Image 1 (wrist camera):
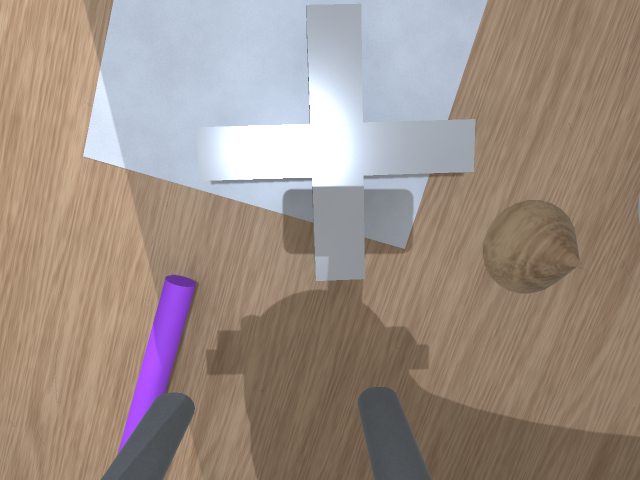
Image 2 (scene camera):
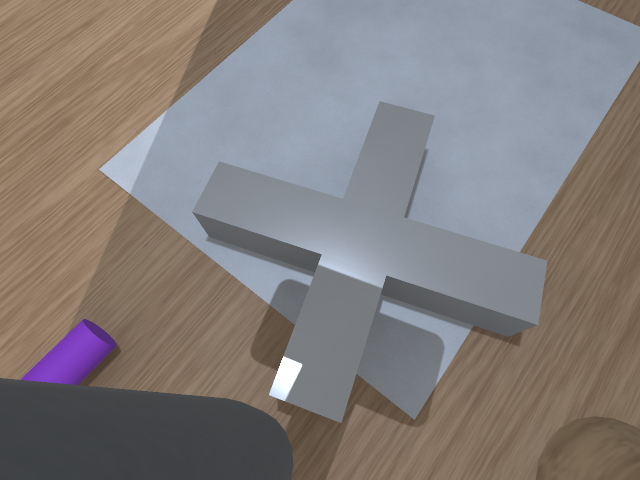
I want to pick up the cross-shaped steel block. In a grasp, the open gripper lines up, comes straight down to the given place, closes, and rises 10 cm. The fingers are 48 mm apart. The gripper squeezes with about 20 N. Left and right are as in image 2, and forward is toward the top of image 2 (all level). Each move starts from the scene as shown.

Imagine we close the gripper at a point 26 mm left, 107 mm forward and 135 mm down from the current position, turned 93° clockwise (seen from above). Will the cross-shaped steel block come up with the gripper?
No

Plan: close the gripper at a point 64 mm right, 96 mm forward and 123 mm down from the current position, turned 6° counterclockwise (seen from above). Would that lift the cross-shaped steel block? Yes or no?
No
